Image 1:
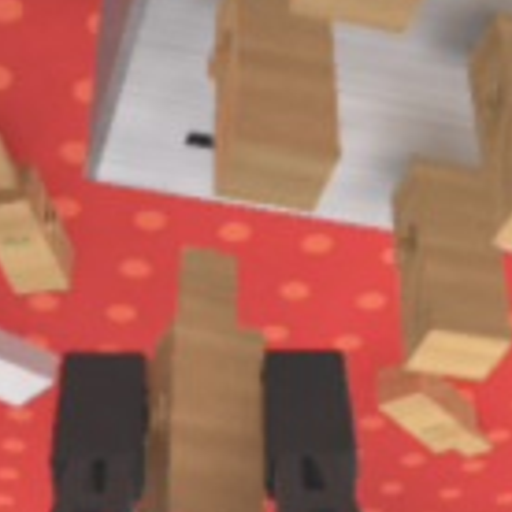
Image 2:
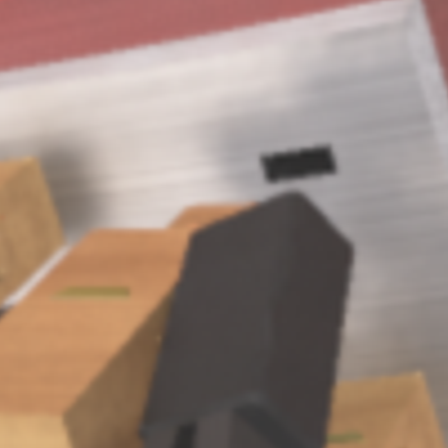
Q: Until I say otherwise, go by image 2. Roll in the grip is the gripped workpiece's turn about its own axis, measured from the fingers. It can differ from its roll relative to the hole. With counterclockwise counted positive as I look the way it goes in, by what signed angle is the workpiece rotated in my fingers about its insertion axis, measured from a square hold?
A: -20°
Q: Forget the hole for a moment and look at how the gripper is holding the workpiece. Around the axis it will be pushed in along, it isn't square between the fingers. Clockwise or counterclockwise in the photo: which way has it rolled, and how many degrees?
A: clockwise, 20 degrees
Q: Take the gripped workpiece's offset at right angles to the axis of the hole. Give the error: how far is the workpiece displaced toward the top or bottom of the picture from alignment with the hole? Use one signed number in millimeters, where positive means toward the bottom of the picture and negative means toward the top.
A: -2.2 mm
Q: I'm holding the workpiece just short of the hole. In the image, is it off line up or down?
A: up
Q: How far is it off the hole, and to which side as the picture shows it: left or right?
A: 0.6 mm to the left
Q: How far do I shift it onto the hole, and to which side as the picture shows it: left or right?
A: 0.6 mm to the right
